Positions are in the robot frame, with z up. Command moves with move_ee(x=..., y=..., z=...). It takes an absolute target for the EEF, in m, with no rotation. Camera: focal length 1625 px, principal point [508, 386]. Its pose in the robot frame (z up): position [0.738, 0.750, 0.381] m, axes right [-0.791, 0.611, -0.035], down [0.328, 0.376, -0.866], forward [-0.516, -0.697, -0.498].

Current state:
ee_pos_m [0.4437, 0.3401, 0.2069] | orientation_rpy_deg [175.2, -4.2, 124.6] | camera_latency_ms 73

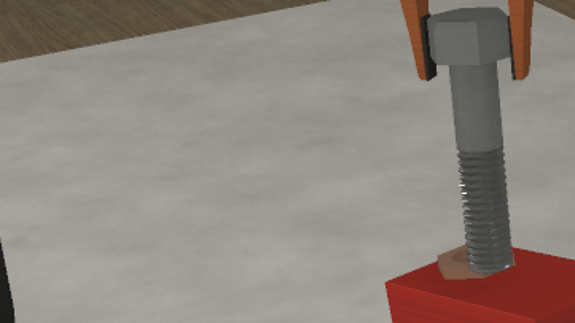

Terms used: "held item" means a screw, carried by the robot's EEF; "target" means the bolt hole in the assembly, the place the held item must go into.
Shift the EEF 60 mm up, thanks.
move_ee(x=0.4437, y=0.3401, z=0.2669)
